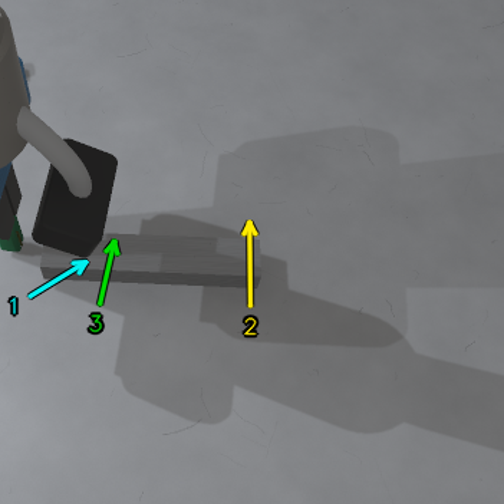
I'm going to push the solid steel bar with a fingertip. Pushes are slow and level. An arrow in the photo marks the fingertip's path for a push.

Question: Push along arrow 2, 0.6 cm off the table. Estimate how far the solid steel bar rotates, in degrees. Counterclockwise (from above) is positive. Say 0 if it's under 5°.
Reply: 31
